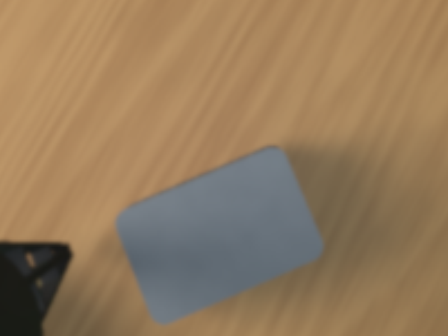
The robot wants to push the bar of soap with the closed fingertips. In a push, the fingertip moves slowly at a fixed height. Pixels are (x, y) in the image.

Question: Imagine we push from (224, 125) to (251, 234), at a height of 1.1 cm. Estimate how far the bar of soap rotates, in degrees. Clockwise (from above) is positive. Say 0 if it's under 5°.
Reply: 29
